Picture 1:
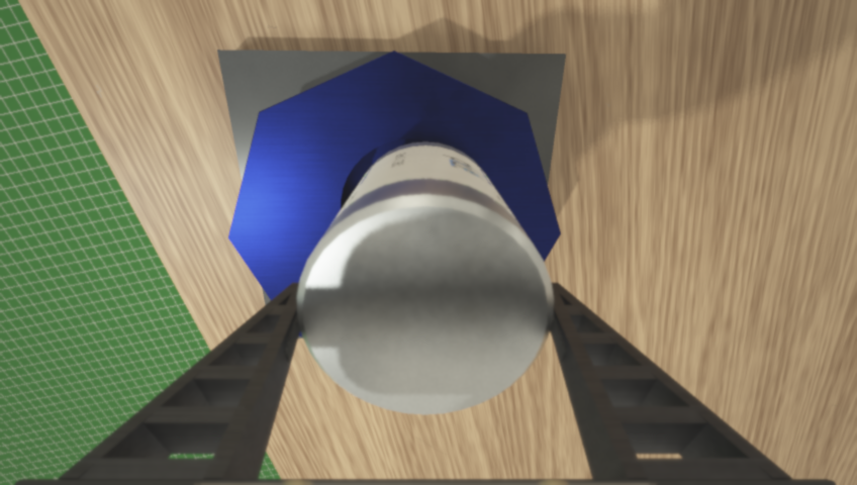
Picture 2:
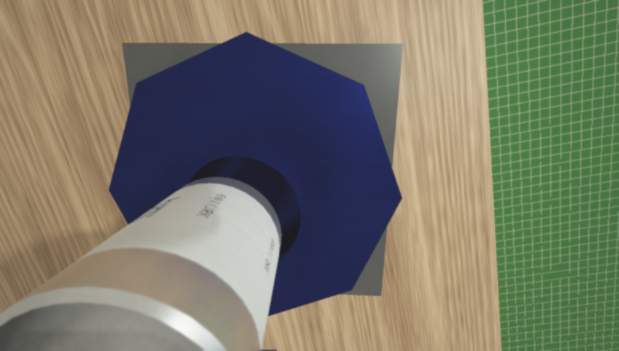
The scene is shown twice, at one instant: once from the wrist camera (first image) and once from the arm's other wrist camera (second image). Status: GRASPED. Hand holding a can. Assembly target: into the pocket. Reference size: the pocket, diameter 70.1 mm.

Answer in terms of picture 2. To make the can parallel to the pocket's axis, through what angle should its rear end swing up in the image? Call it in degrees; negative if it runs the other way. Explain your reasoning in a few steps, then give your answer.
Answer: Leading end at [222, 232]
50 mm back along its center line: [181, 298]
If it were straight, that would be at [173, 295]
The difference has a component of 2.8 px down in the image
At about 2.46 px/mm, that's 2.8 / 2.46 = 1.1 mm
Its rear end leans asin(1.1 / 50) = 1° that way, so its leading end points up in the image
So: 1
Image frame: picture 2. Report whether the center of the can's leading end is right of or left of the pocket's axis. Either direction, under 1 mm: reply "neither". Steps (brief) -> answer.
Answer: Leading end at [222, 232], pocket at [240, 215]
Gap along the axis ≈ 13.7 mm
Pushed straight in, it lands at [230, 222]
Its miss has a component of 10.0 px left
Scale that way ≈ 1.7 px/mm
Offset = 10.0 / 1.7 = 5.9 mm
So: left
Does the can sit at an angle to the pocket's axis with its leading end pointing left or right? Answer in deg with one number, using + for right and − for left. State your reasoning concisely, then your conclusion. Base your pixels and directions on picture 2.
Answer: Leading end at [222, 232]
50 mm back along its center line: [181, 298]
If it were straight, that would be at [173, 295]
The difference has a component of 6.8 px right
At about 2.74 px/mm, that's 6.8 / 2.74 = 2.5 mm
Its rear end leans asin(2.5 / 50) = 3° that way, so its leading end points left
So: -3
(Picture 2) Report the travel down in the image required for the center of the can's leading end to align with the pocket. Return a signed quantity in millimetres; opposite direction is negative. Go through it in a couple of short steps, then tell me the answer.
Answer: Leading end at [222, 232], pocket at [240, 215]
Gap along the axis ≈ 13.7 mm
Pushed straight in, it lands at [230, 222]
Its miss has a component of 6.8 px down in the image
Scale that way ≈ 1.61 px/mm
Offset = 6.8 / 1.61 = 4.2 mm
So: -4.2
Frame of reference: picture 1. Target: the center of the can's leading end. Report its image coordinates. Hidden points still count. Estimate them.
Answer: [425, 211]
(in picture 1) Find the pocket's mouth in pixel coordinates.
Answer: [412, 211]
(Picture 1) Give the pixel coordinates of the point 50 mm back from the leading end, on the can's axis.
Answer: [425, 258]
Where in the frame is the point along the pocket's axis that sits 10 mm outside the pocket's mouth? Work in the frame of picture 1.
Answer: [412, 218]
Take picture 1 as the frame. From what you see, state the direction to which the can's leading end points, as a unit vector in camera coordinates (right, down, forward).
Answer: [0.00, -0.37, 0.93]
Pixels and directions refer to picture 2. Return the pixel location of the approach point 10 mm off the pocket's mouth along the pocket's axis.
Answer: [235, 222]
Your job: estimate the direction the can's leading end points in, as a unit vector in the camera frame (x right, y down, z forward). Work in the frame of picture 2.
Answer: [0.00, -0.25, 0.97]
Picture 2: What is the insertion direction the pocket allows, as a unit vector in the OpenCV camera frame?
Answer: [0.05, -0.23, 0.97]
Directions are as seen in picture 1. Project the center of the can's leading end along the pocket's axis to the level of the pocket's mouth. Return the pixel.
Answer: [423, 202]
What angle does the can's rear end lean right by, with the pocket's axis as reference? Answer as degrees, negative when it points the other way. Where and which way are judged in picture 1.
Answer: -3
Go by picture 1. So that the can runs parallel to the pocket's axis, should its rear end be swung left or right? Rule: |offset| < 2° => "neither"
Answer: right
